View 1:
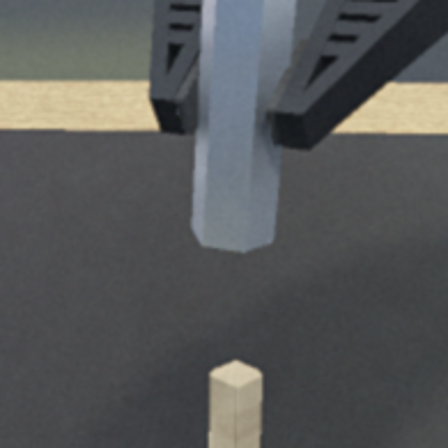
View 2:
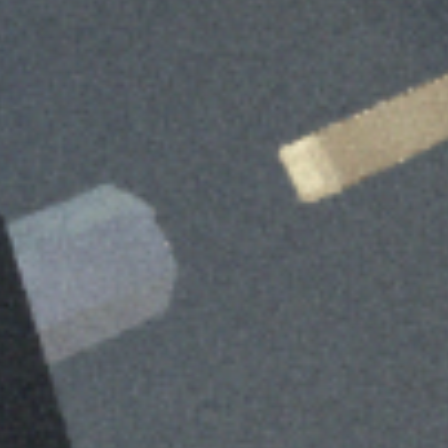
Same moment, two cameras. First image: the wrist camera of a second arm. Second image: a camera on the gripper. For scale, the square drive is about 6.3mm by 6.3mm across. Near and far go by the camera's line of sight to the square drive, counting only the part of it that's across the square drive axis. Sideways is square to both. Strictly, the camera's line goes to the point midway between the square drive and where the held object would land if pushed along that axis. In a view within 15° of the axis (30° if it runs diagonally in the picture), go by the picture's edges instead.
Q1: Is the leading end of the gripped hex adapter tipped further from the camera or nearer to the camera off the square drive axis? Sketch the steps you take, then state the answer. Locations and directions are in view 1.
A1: If it were straight, the gripped hex adapter would be seen about 70° from end-on
It's seen about 65° from end-on
Its rear end leans 70 - 65 = 5° nearer to the camera, so its leading end points further from the camera
Answer: Further
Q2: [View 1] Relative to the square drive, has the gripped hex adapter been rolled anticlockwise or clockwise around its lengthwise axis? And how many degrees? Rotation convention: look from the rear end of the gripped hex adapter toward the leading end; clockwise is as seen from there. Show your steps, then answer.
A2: Across its leading end, its midline runs from [206, 224] to [259, 248]
Matched to the square drive, that would run from [206, 224] to [259, 248]
So it's rolled about 0°
Answer: 0°
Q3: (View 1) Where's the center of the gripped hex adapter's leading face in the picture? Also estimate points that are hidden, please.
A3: [232, 236]
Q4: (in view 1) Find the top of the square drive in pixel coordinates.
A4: [236, 369]
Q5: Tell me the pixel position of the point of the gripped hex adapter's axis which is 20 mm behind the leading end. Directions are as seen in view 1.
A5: [240, 112]
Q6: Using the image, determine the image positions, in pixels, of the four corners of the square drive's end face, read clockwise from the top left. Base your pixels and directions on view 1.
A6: [213, 368], [235, 358], [258, 369], [236, 379]
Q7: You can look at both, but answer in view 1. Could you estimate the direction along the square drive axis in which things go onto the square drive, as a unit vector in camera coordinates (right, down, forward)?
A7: [0.02, 0.91, 0.41]
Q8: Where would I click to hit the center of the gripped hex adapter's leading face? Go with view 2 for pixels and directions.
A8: [139, 246]
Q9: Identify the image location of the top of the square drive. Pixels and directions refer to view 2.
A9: [303, 172]
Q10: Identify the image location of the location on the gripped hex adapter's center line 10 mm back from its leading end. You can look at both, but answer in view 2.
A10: [50, 283]
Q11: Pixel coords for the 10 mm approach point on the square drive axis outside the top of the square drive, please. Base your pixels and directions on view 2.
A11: [232, 204]
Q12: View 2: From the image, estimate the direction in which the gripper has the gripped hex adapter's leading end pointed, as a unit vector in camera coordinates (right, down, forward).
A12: [0.87, -0.29, 0.39]
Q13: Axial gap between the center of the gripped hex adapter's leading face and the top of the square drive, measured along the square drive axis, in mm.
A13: 23.0 mm
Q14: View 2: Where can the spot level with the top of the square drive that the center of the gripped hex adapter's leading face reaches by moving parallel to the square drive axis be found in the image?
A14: [310, 167]
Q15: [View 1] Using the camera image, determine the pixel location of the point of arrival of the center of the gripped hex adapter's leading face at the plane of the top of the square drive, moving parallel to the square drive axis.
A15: [229, 366]
